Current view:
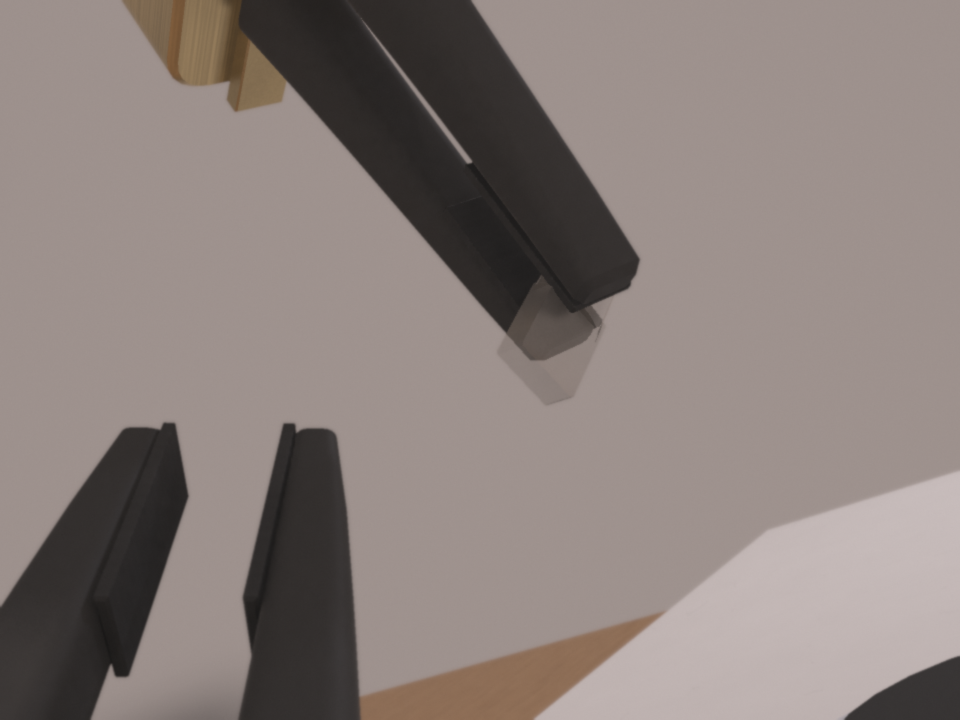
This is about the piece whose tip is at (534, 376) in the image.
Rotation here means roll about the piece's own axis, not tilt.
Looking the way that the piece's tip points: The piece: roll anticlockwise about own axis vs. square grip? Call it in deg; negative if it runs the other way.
25
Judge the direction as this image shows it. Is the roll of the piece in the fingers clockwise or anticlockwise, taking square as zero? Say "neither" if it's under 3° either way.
clockwise
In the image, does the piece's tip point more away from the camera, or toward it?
toward
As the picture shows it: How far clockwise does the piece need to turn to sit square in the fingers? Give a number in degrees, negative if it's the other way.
-25
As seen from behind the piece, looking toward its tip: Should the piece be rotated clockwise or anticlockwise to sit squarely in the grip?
clockwise
